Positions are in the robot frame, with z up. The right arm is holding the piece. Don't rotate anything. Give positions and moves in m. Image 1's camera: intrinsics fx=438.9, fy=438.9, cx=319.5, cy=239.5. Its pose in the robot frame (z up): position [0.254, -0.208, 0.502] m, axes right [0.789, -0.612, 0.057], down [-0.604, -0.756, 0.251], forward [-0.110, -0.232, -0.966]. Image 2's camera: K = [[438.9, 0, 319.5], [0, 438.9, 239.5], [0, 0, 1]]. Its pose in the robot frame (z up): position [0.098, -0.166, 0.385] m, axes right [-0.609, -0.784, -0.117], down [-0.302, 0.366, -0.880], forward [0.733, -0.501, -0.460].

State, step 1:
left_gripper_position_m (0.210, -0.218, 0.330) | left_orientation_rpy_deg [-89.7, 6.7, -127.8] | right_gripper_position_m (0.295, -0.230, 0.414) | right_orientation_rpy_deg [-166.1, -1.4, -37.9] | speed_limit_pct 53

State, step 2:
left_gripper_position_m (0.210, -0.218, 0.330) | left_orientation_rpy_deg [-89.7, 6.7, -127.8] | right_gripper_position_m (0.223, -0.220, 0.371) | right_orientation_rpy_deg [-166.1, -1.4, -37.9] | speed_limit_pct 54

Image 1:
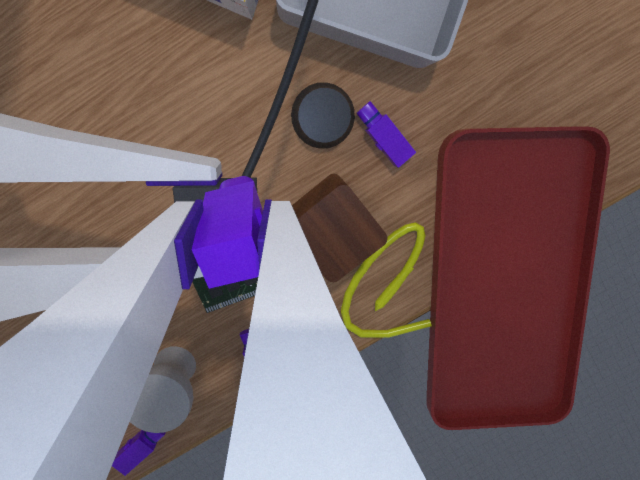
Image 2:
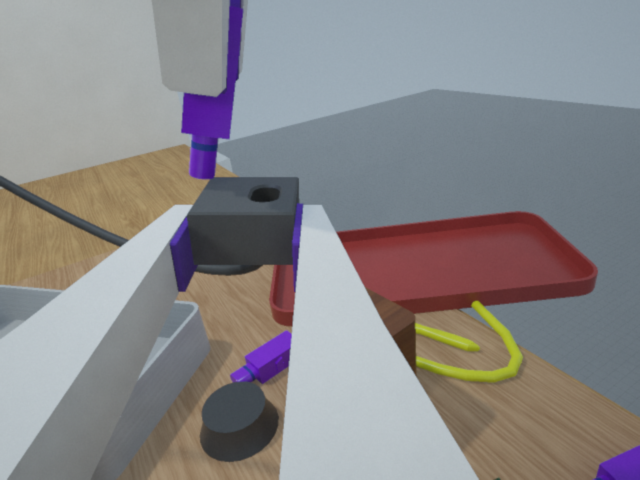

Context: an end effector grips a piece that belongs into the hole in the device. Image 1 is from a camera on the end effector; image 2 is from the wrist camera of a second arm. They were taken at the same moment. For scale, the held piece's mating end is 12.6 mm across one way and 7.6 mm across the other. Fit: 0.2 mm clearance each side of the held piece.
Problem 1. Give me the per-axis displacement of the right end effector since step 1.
(-0.072, 0.010, -0.043)
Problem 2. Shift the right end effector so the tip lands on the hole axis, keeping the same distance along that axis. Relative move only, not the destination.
(-0.020, -0.010, -0.002)
